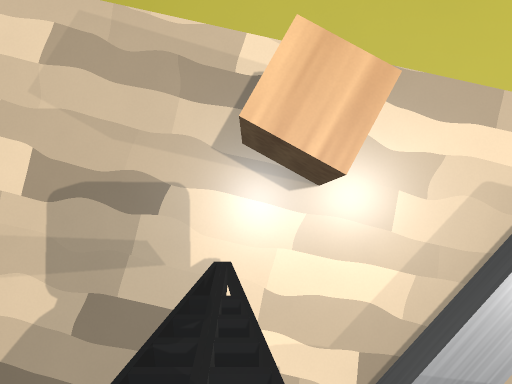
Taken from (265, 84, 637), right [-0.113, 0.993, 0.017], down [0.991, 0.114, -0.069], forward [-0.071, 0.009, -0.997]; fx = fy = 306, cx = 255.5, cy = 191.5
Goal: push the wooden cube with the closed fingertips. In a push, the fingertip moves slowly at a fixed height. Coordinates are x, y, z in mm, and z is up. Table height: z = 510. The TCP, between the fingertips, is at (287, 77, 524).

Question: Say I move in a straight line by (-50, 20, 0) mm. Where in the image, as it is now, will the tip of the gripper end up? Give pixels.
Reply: (290, 144)

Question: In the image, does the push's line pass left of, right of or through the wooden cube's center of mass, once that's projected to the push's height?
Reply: Through it

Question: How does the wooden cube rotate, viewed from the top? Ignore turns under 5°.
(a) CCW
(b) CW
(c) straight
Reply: c

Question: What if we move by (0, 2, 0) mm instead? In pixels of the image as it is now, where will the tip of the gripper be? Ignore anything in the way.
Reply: (227, 272)
